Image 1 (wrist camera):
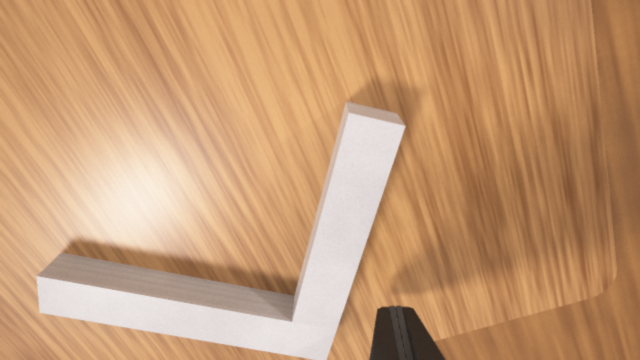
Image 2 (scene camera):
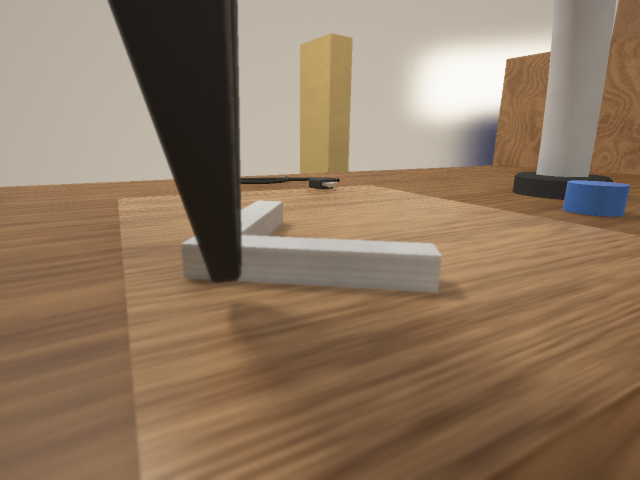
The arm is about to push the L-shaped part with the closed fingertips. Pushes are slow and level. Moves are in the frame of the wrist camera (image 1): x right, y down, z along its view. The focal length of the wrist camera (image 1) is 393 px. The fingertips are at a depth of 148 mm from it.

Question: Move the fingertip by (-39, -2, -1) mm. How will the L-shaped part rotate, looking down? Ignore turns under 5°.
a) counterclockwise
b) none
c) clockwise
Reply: c
